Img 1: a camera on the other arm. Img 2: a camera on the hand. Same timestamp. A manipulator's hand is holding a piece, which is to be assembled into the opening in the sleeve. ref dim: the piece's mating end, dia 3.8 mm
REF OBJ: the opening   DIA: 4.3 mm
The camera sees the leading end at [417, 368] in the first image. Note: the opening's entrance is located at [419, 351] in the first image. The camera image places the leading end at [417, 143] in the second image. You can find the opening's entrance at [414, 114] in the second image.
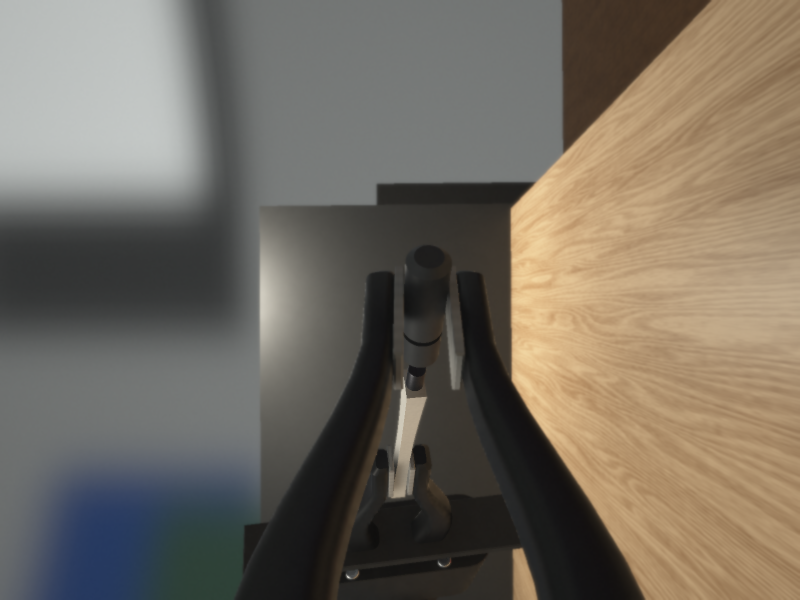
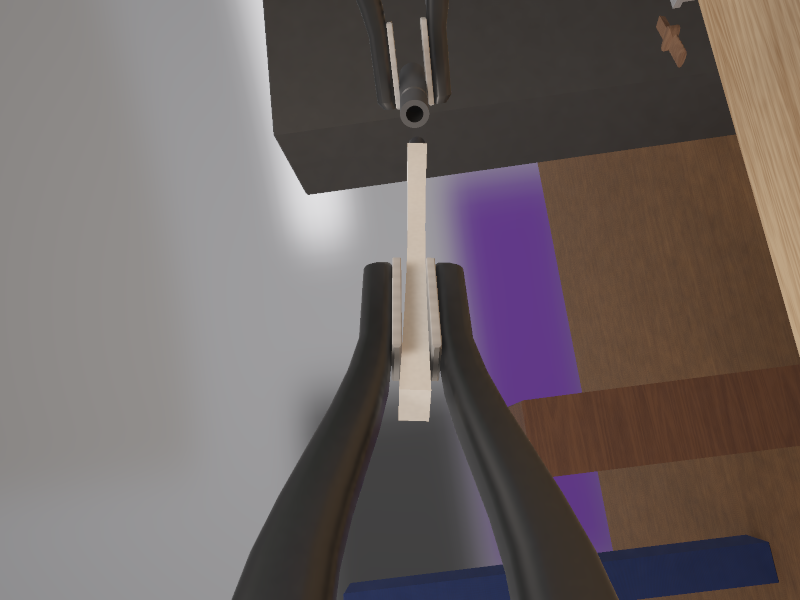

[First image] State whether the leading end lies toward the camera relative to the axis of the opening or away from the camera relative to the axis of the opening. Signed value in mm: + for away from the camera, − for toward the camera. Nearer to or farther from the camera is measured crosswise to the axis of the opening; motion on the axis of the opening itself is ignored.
+2.5

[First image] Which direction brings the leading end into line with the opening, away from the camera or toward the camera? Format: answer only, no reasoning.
Toward

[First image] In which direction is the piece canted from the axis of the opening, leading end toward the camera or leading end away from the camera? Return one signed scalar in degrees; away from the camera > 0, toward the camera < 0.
-1.0

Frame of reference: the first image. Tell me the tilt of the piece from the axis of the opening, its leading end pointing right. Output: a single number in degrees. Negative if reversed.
+2.1

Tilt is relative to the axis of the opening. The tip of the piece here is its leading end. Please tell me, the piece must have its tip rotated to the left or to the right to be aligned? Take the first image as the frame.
To the left.

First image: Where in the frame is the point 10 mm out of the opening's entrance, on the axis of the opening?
[417, 377]

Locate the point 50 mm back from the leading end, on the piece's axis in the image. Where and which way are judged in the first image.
[401, 456]

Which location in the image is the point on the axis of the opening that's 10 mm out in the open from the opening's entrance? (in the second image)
[415, 132]

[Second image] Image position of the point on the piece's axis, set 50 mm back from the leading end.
[415, 284]

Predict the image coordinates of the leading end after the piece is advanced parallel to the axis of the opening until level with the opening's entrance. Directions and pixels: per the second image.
[415, 123]

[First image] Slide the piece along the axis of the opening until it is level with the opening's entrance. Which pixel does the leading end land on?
[419, 339]
